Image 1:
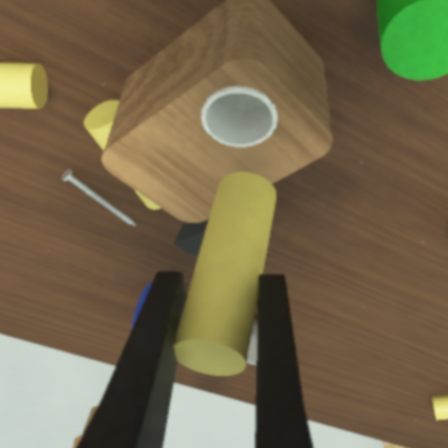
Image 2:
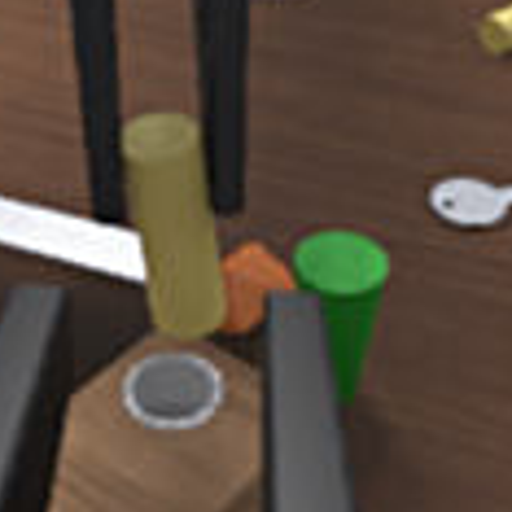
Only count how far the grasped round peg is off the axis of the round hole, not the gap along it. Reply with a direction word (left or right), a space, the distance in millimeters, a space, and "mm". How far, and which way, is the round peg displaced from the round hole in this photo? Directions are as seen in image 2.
right 3.7 mm
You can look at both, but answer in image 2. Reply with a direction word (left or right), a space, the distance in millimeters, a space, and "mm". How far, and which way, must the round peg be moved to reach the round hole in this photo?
left 3.7 mm
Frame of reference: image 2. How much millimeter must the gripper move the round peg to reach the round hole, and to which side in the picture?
3.7 mm to the left
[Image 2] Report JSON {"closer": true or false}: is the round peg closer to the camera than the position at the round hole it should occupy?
{"closer": true}
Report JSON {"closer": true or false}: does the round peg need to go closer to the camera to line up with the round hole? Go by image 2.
{"closer": false}
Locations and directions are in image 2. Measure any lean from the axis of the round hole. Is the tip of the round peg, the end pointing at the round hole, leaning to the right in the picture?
Yes
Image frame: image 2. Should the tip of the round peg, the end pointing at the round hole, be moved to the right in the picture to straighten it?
No
